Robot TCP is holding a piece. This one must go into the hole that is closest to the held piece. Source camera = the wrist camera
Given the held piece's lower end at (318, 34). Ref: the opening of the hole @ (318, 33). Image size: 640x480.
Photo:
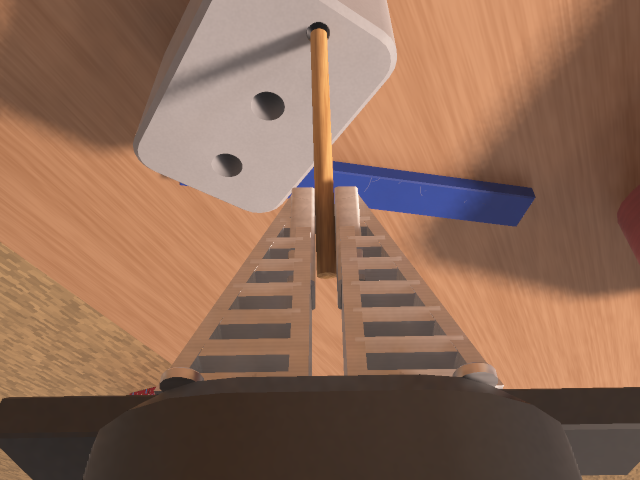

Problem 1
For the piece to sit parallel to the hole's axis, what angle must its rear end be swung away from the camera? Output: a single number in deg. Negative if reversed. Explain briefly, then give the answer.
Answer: If it were straight, the piece would be seen about 27° from end-on
It's seen about 47° from end-on
Its rear end leans 47 - 27 = 20° further from the camera, so its leading end points nearer to the camera
So: -20
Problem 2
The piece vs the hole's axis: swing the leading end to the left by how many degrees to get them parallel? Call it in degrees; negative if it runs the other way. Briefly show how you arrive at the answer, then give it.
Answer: Leading end at (318, 34)
50 mm back along its center line: (325, 223)
If it were straight, that would be at (320, 170)
The difference has a component of 4.7 px to the right
At about 5.12 px/mm, that's 4.7 / 5.12 = 0.9 mm
Its rear end leans asin(0.9 / 50) = 1° that way, so its leading end points to the left
So: -1
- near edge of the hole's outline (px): (318, 22)
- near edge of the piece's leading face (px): (318, 28)
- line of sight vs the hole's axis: 27°
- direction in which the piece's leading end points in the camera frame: [-0.03, -0.93, 0.37]
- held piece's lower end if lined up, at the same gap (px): (318, 34)
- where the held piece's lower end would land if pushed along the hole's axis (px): (318, 33)
